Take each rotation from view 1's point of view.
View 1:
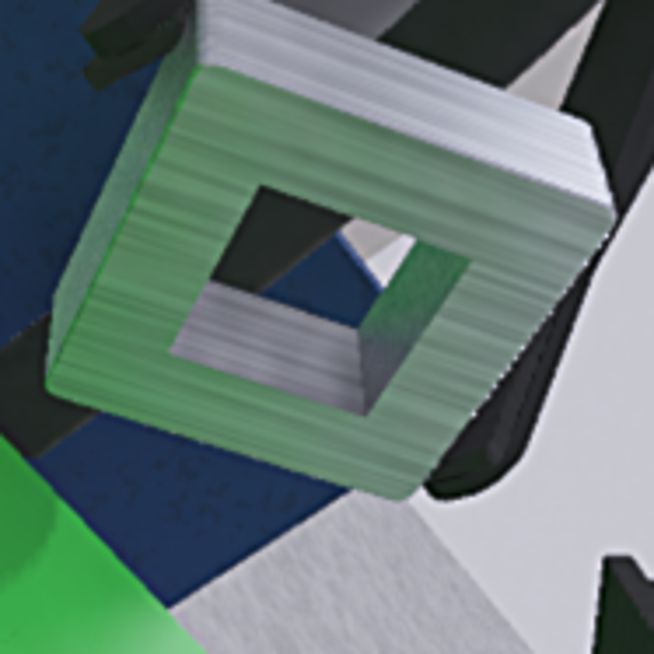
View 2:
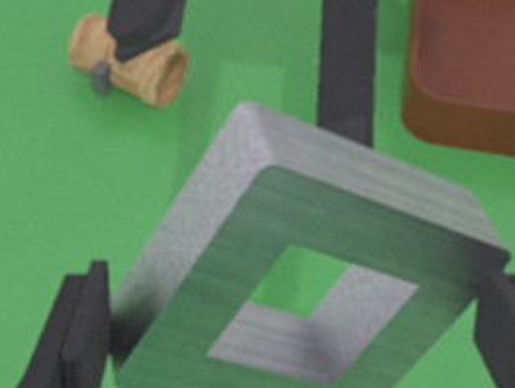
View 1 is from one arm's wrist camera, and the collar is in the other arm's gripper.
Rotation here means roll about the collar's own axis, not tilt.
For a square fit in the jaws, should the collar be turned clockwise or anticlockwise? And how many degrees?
31° clockwise
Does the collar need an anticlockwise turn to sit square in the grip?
no
